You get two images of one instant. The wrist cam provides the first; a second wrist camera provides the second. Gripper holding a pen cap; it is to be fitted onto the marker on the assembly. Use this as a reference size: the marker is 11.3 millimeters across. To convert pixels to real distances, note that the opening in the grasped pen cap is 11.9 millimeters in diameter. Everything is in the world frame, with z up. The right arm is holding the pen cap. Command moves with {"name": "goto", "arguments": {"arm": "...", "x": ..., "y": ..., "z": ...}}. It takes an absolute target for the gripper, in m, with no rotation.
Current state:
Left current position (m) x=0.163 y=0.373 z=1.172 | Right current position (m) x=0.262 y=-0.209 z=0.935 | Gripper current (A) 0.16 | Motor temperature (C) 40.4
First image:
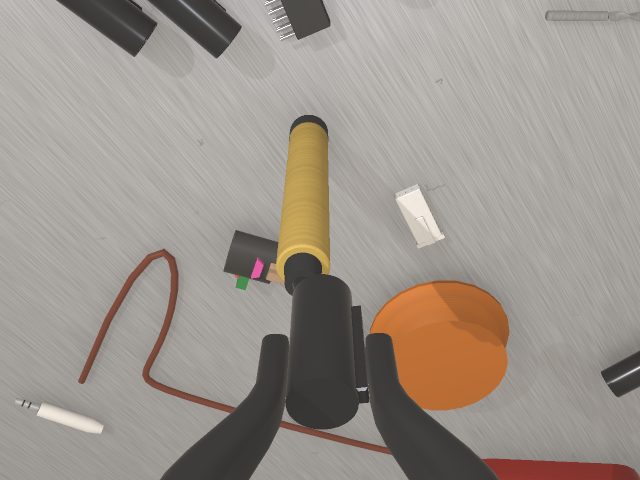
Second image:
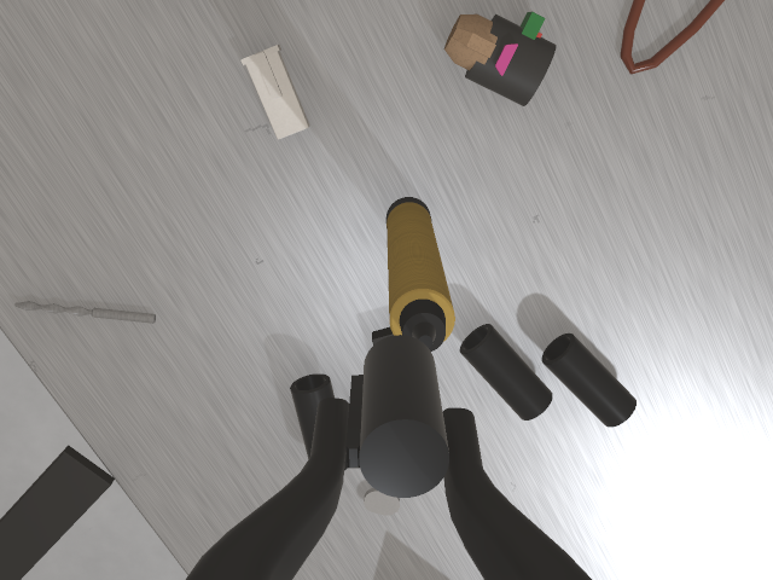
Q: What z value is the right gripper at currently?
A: 0.935
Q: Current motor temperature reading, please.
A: 40.4 C
